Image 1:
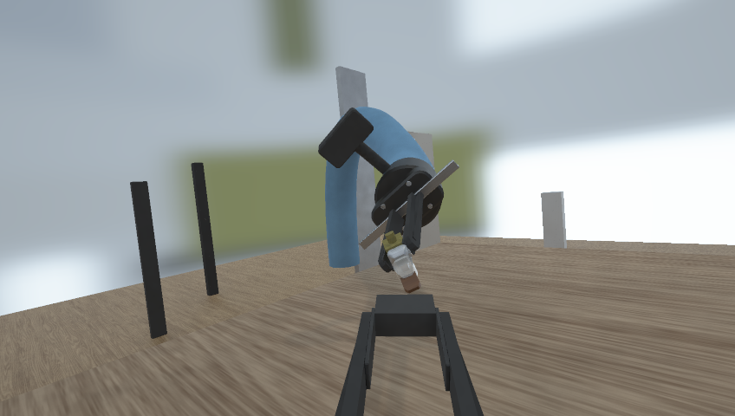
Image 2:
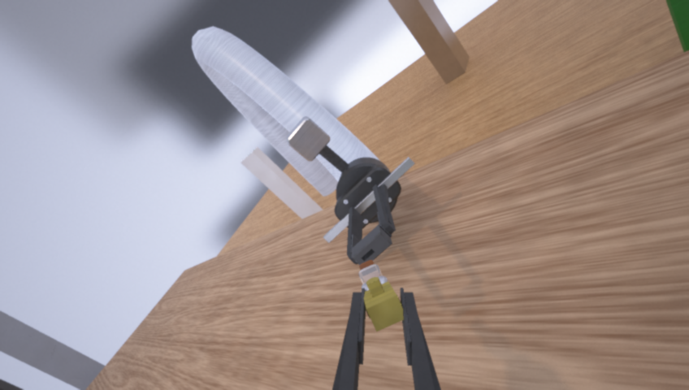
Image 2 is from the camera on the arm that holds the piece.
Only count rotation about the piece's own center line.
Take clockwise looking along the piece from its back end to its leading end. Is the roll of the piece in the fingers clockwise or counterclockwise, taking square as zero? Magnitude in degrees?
counterclockwise, 21°
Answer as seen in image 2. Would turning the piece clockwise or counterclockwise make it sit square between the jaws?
clockwise
